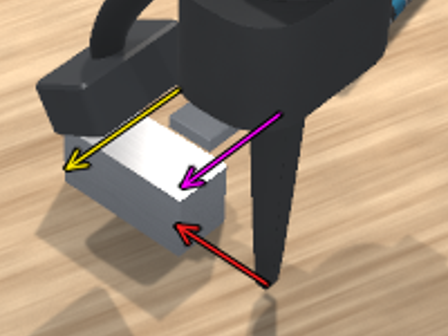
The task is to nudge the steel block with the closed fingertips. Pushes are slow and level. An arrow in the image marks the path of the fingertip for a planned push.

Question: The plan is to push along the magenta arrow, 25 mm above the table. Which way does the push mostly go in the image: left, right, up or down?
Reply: left

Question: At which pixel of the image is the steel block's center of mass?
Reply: [143, 173]

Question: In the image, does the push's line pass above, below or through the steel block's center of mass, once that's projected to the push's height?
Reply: Below it

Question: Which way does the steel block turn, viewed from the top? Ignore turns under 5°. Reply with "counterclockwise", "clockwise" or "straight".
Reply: clockwise
